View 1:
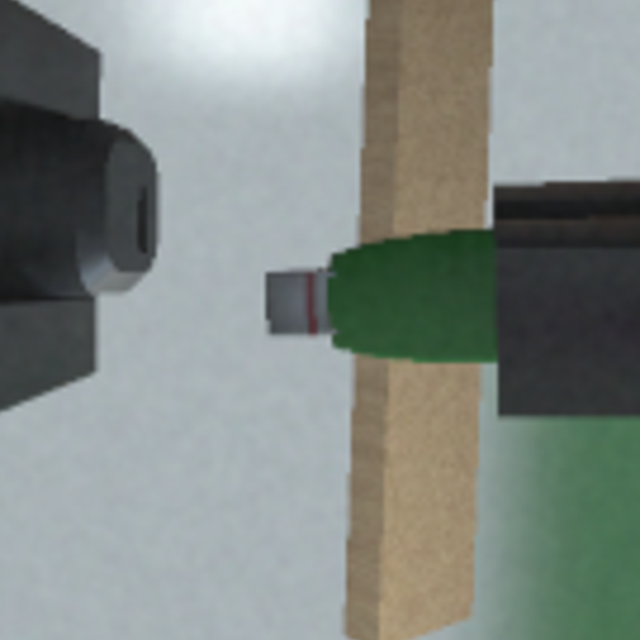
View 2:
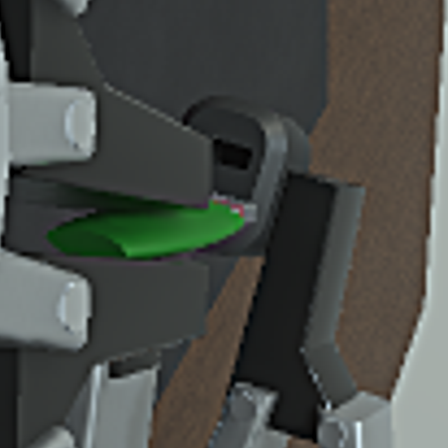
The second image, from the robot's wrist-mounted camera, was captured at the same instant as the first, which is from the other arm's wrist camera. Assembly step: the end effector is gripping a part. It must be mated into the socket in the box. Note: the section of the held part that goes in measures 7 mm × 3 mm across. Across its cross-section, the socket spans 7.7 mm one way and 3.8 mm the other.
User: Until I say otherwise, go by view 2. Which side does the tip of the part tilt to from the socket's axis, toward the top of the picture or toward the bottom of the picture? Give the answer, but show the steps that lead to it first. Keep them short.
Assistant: Tip at (233, 208)
30 mm back along its center line: (125, 235)
If it were straight, that would be at (143, 190)
The difference has a component of 48.3 px toward the bottom of the picture
At about 8.3 px/mm, that's 48.3 / 8.3 = 5.8 mm
Its back end leans asin(5.8 / 30) = 11° that way, so its tip points toward the top of the picture
So: up

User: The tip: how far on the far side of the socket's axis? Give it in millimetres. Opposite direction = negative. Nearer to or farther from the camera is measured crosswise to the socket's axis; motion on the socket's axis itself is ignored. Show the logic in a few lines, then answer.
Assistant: View 2: tip at (233, 208), socket at (228, 154)
View 1: tip at (270, 303), socket at (143, 218)
Let g be the gap along the axis, d the offset away from view 2's camera, and s the offset downward in view 2
s ≈ 7.9 mm
In view 2 it looks -3.3 mm out along the axis: 0.37 g + 0.93 d - 0.05 s = -3.3
In view 1 it looks 13.4 mm out along the axis: 0.96 g - 0.27 s = 13.4
Solving: g = 16.2 mm, d = -9.6 mm
So: -9.6

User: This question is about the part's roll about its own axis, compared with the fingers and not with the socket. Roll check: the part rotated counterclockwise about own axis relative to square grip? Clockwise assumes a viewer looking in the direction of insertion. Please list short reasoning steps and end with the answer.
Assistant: Across its tip, its midline runs from (231, 218) to (235, 198)
Square in the fingers, that would run from (234, 218) to (233, 198)
So it's rolled about 15° clockwise
So: no

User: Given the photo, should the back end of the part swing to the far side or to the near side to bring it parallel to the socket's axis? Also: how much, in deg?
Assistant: near side, 2°

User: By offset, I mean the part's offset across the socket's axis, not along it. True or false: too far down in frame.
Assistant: True

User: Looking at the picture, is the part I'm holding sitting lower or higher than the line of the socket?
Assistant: lower
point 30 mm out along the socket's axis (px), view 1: (402, 213)
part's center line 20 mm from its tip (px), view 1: (450, 296)
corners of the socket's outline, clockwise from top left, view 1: (138, 183), (147, 185), (147, 252), (138, 252)
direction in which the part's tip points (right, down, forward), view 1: [-0.98, 0.06, 0.20]
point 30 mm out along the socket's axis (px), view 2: (147, 127)
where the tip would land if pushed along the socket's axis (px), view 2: (270, 215)
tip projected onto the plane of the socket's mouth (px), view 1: (122, 306)
